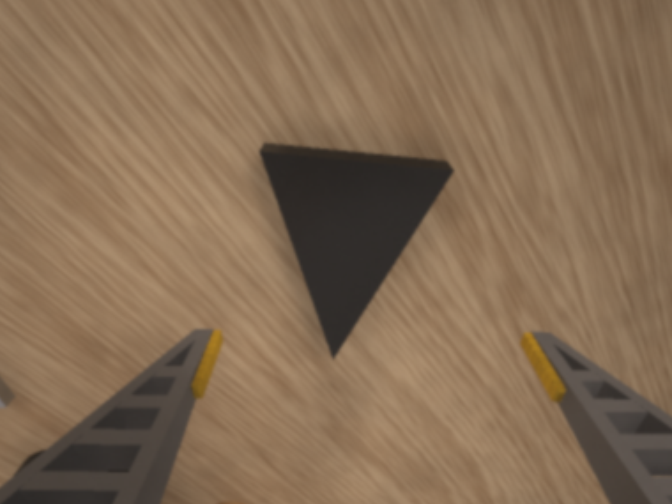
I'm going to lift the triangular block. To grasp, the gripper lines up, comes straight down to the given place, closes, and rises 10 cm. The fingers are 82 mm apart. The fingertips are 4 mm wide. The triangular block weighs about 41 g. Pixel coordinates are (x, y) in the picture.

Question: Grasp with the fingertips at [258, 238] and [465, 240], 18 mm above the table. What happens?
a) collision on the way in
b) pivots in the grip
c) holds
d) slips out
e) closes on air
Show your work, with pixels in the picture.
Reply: Way in: clear.
Between the pads: nothing. They close 6 mm short of it.
Answer: e
